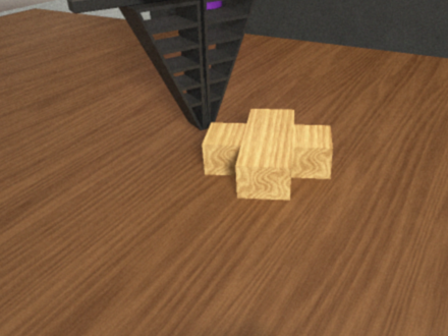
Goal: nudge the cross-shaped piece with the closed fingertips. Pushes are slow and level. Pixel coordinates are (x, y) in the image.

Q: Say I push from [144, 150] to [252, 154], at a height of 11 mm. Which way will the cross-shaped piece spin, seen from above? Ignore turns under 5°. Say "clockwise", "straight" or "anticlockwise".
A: anticlockwise
